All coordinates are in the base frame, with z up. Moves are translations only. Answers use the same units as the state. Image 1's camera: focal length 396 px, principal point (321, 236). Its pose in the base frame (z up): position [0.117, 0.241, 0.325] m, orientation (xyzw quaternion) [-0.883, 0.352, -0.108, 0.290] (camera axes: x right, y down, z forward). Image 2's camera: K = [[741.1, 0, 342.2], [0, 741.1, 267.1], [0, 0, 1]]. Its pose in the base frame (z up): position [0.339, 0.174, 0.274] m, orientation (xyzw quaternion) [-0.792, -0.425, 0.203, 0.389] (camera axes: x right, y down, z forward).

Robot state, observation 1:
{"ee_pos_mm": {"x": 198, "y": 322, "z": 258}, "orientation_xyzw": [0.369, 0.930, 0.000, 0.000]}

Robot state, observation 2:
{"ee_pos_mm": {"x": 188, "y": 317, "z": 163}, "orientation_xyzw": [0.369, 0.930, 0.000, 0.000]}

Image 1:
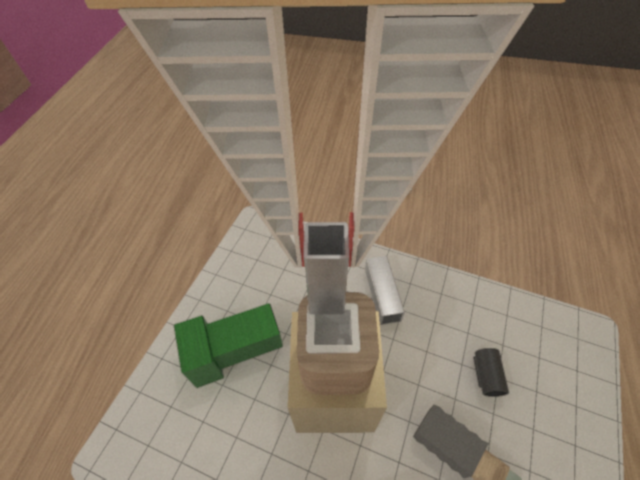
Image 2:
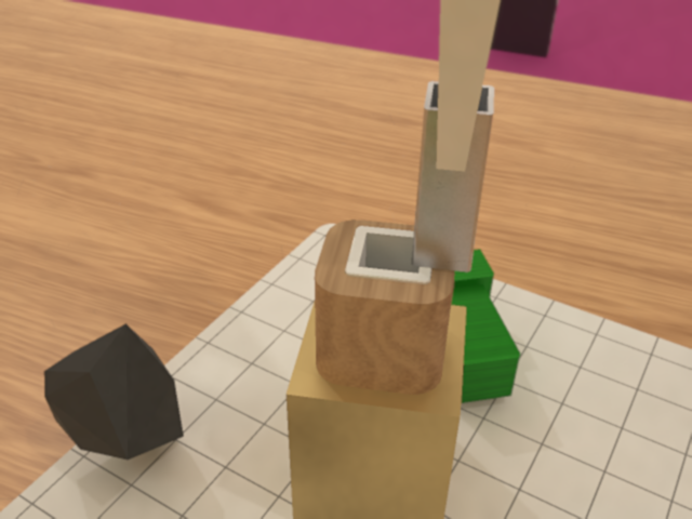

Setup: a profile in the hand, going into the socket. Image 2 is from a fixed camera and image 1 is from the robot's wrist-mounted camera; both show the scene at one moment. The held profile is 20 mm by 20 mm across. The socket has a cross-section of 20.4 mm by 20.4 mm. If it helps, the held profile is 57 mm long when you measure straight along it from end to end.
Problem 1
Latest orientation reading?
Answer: [0.369, 0.930, 0.000, 0.000]
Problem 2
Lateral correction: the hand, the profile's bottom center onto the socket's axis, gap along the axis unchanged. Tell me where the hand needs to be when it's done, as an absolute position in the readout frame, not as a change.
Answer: {"x": 179, "y": 302, "z": 163}
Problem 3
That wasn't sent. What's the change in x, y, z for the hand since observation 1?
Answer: {"x": -10, "y": -5, "z": -95}
